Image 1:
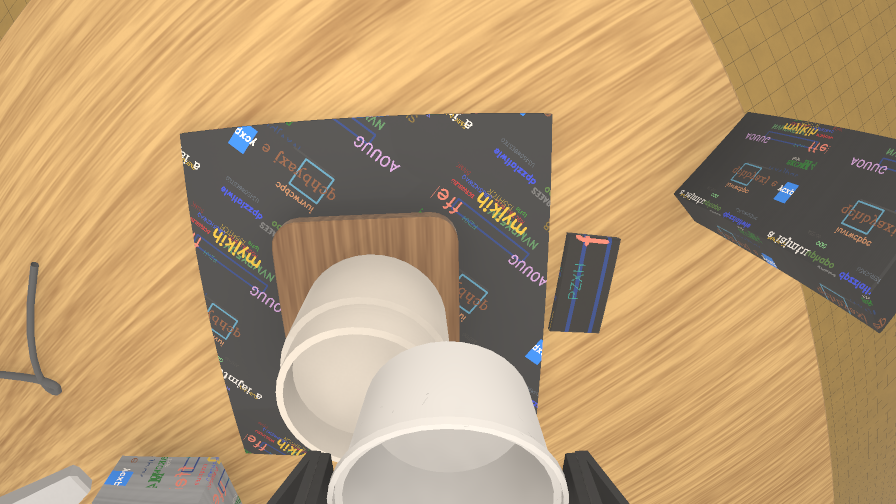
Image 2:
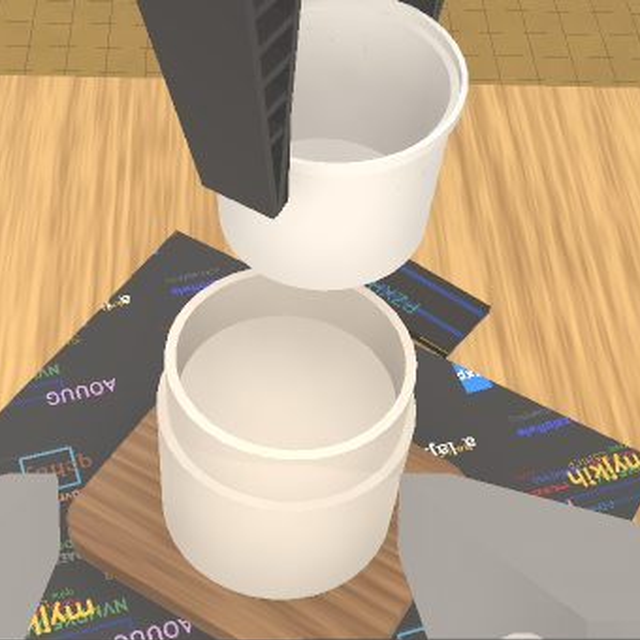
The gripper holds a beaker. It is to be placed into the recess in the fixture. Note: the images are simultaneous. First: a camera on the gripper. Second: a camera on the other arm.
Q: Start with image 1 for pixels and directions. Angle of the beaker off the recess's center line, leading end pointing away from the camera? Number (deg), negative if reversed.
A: 0

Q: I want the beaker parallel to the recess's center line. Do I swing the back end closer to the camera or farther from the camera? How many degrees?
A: 0°

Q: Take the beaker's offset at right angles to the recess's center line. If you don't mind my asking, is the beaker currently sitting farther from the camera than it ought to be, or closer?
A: closer

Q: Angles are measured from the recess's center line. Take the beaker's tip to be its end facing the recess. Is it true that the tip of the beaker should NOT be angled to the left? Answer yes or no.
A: no
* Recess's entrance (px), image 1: (361, 404)
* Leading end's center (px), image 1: (448, 413)
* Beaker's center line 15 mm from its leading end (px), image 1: (448, 455)
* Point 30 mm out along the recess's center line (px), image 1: (350, 483)
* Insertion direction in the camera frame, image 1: [-0.06, -0.32, 0.94]
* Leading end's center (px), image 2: (322, 210)
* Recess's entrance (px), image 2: (290, 356)
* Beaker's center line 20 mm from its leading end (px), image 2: (328, 128)
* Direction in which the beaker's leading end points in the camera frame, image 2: [0.00, 0.53, 0.85]
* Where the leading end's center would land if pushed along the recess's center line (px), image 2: (316, 267)
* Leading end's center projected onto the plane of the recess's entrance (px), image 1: (444, 378)
